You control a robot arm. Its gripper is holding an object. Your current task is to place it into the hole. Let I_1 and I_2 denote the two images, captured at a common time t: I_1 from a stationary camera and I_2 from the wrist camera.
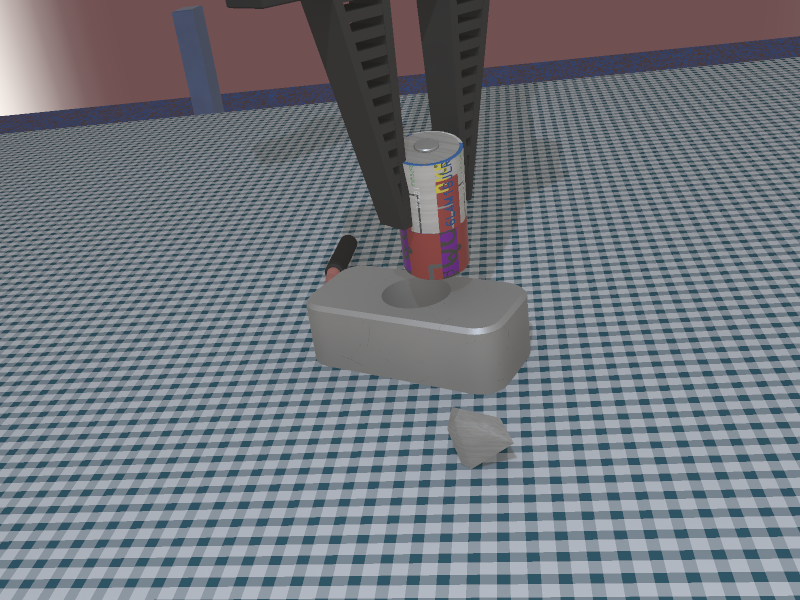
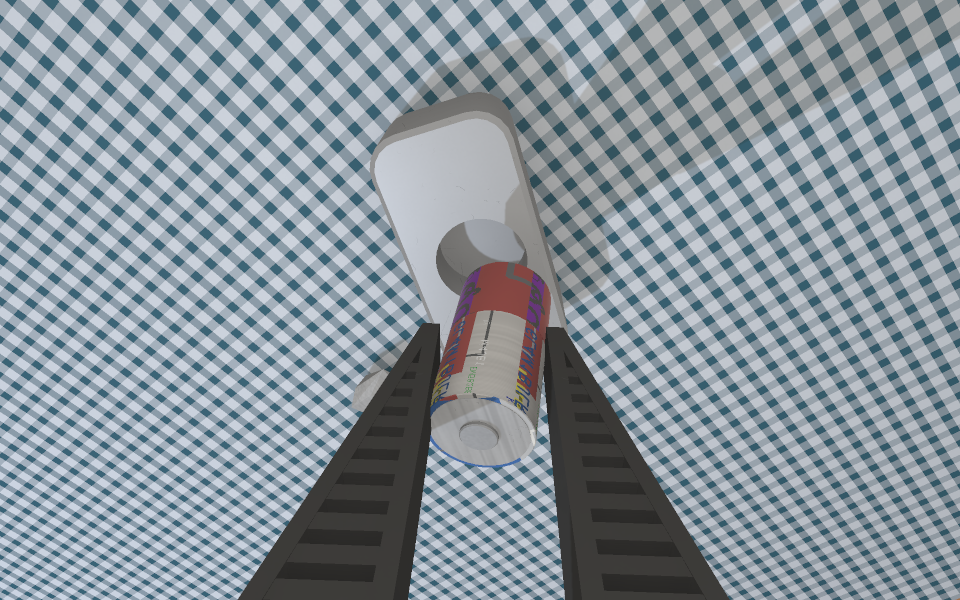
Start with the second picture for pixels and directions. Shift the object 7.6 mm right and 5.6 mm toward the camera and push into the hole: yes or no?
No. That move goes the wrong way. Tilt the object's tail end 7° right and 9° toward the camera, pivoting on its leading end. Shift the object 7.6 mm left and 5.6 mm toward the camera. Then push it straight in.
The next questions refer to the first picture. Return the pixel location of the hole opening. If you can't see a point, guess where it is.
(416, 292)
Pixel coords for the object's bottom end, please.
(436, 260)
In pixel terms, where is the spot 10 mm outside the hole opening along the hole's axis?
(413, 269)
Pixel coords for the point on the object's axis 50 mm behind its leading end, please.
(426, 147)
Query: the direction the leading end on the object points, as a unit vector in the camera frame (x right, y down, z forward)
[0.10, 0.79, 0.60]
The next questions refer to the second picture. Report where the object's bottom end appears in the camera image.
(506, 297)
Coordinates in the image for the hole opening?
(481, 261)
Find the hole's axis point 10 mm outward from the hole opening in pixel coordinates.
(480, 276)
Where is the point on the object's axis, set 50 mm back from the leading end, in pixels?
(479, 433)
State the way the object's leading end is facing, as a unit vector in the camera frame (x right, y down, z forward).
[0.16, -0.62, 0.77]
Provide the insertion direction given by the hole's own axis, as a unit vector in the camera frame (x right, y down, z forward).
[0.03, -0.50, 0.87]
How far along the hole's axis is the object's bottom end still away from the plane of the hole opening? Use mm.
12.1 mm
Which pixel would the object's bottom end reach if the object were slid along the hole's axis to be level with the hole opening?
(506, 278)
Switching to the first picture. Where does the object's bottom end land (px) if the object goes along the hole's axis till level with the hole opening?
(439, 288)
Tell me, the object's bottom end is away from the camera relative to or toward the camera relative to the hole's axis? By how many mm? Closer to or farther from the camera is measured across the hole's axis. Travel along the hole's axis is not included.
away, 1.0 mm
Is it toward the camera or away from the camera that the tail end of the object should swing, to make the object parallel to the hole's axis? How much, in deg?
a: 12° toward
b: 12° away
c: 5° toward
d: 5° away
b
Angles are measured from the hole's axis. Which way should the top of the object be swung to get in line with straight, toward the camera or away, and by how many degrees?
Away from the camera, 12°
